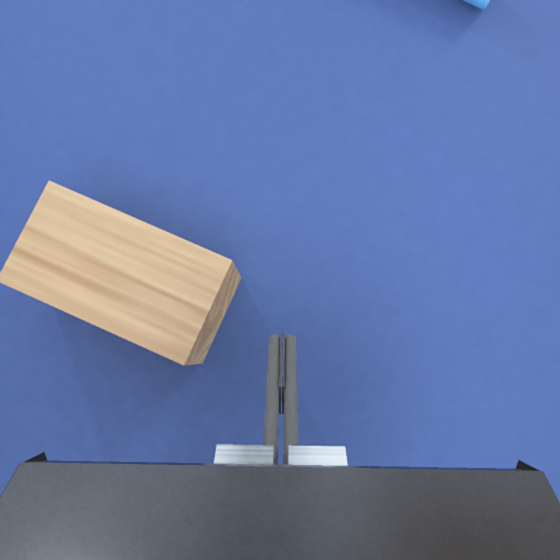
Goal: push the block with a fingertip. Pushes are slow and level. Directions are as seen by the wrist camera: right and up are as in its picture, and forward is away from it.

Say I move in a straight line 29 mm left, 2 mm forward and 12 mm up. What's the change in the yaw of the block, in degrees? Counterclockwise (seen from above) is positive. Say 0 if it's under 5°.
0
